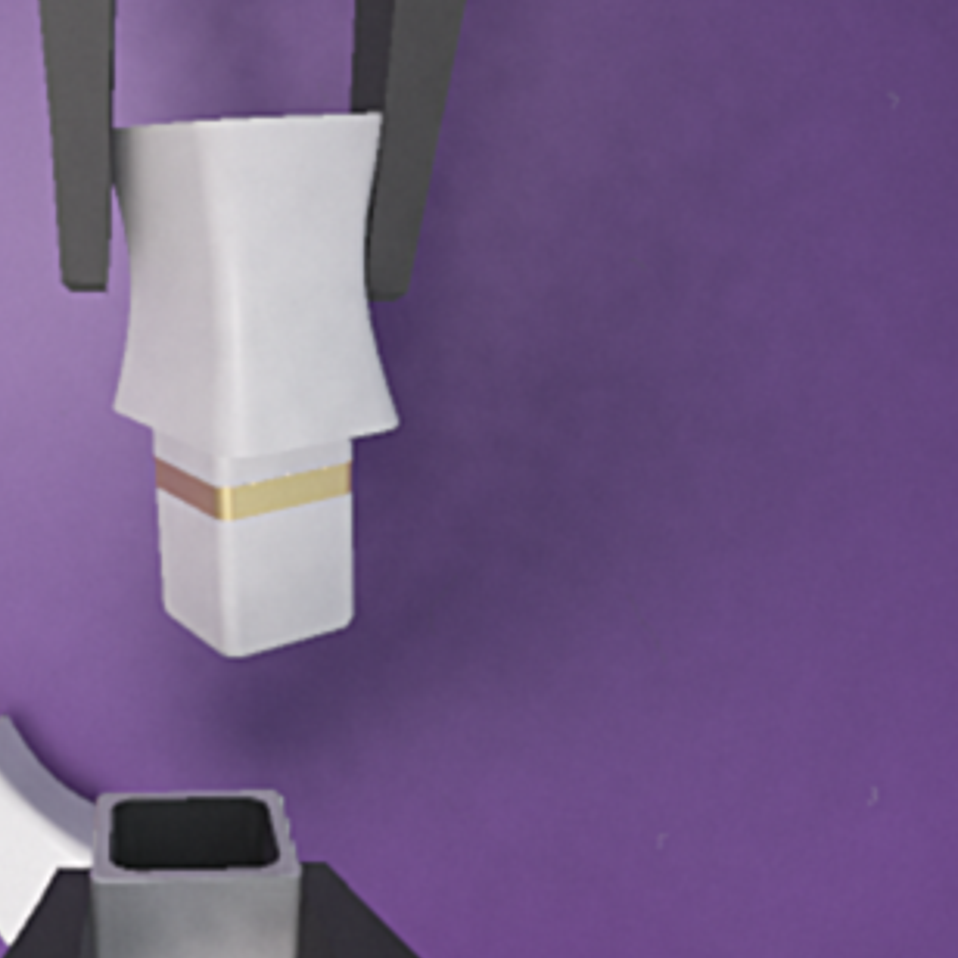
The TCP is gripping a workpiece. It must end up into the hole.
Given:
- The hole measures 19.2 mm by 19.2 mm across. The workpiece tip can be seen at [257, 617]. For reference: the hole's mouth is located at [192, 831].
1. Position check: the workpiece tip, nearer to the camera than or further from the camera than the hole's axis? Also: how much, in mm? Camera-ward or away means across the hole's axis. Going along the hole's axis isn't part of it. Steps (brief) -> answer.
Tip at [257, 617], hole at [192, 831]
Gap along the axis ≈ 27.3 mm
Pushed straight in, it lands at [252, 829]
Its miss has a component of 2.6 px further from the camera
Scale that way ≈ 3.67 px/mm
Offset = 2.6 / 3.67 = 0.7 mm
Answer: further, 0.7 mm

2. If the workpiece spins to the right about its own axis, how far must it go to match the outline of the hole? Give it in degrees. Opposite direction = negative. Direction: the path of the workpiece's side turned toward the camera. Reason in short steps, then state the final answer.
Across its tip, its midline runs from [195, 633] to [315, 601]
Matched to the hole, that would run from [187, 622] to [325, 611]
So it's rolled about 25° to the right
Answer: -25

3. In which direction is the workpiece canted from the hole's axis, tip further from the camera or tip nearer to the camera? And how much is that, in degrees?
further, 7°

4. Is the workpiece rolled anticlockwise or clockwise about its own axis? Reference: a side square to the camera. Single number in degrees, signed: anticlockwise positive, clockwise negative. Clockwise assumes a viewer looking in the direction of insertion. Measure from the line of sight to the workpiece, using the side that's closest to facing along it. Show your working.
Across its tip, its midline runs from [195, 633] to [315, 601]
Square to the camera, that would run from [187, 619] to [326, 614]
So it's rolled about 30° anticlockwise
Answer: 30

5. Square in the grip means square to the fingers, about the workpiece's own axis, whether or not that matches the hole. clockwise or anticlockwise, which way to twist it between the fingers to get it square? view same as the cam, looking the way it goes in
clockwise

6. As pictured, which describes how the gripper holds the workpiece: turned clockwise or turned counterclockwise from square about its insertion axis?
It's held turned counterclockwise from square.

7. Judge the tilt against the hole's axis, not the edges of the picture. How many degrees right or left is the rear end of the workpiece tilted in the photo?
3° left.

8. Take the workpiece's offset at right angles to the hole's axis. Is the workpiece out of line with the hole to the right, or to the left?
right

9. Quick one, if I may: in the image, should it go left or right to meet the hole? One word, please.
left
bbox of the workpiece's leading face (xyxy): [163, 580, 354, 659]
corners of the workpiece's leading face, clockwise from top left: [163, 610], [280, 580], [354, 623], [230, 659]
